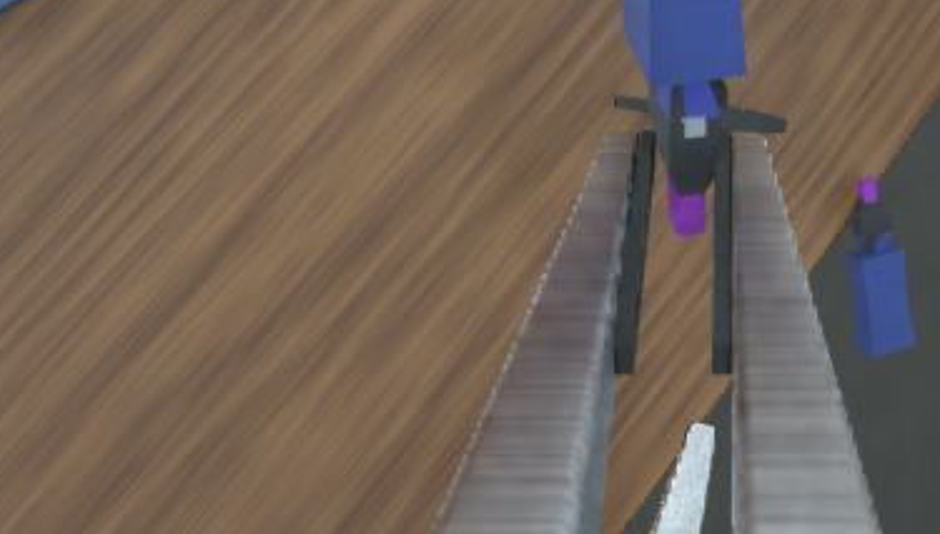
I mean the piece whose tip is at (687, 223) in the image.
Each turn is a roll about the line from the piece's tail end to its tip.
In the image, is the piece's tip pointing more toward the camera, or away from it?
away

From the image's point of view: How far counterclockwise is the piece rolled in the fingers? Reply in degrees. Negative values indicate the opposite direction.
16

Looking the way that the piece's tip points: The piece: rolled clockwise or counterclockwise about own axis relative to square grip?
counterclockwise

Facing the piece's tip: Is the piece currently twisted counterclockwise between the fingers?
no
